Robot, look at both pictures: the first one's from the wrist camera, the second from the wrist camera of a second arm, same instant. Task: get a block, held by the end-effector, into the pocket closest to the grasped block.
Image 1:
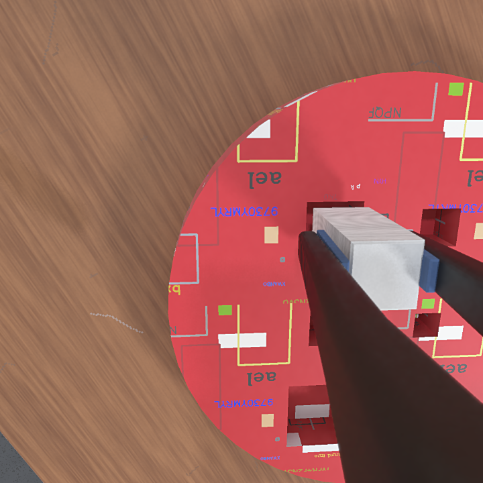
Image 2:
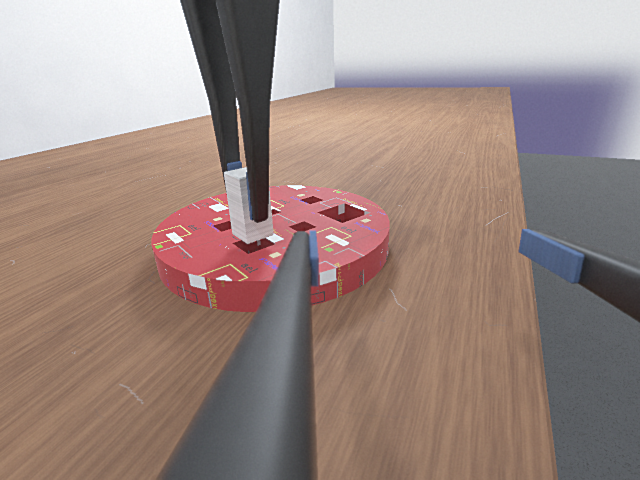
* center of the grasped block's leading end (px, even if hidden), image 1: [338, 234]
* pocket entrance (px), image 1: [334, 229]
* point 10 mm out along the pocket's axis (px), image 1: [342, 237]
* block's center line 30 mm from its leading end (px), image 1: [371, 264]
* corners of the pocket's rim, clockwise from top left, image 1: [306, 201], [364, 201], [360, 256], [304, 257]
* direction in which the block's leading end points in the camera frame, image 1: [-0.08, -0.28, 0.96]
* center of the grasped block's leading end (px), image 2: [253, 235]
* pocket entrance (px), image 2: [254, 243]
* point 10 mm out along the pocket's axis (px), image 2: [252, 228]
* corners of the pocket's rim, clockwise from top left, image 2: [232, 243], [259, 234], [276, 243], [248, 254]
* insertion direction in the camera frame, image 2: [0.03, 0.90, 0.43]
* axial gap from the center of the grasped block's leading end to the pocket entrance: 5.7 mm
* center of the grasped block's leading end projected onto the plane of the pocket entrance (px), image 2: [254, 243]
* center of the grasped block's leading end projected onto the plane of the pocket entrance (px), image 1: [334, 229]
